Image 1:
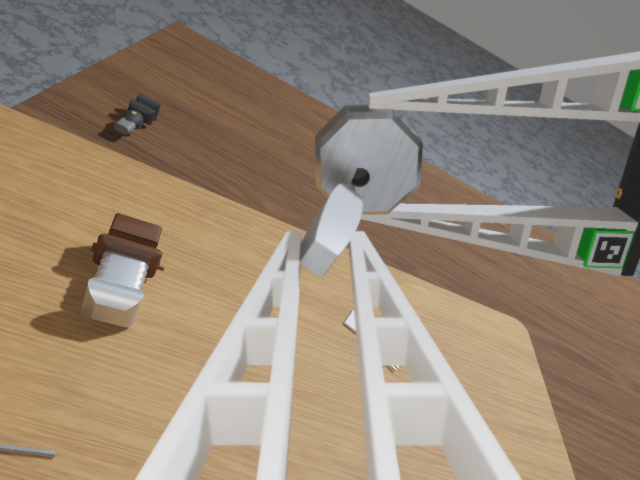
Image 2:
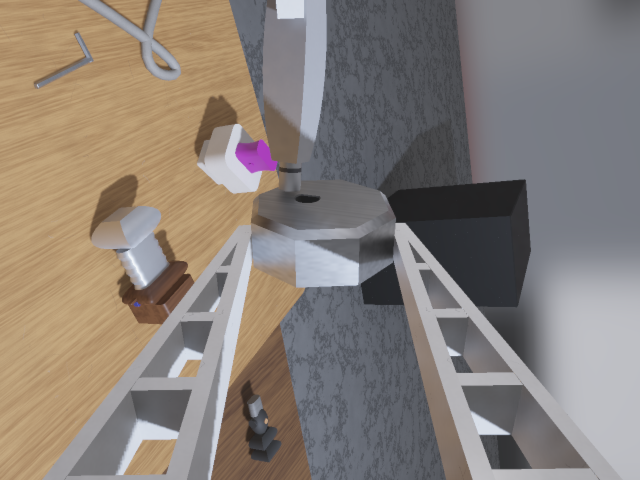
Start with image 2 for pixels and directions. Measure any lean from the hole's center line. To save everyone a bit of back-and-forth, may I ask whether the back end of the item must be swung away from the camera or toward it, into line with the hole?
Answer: Toward
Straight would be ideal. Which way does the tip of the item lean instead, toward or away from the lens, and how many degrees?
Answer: Toward the lens, 10°
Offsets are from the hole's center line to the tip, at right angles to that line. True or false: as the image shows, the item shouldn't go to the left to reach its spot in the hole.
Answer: True
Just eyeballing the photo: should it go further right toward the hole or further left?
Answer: It should go further right.
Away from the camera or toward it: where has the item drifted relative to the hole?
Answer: Away from it
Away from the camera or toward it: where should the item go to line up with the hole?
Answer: Toward it
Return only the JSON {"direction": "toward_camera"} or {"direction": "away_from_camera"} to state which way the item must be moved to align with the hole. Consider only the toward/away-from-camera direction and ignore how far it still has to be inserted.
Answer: {"direction": "toward_camera"}
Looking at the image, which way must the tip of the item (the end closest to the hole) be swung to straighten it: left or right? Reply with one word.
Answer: right
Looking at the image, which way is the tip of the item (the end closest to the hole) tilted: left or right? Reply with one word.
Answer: left
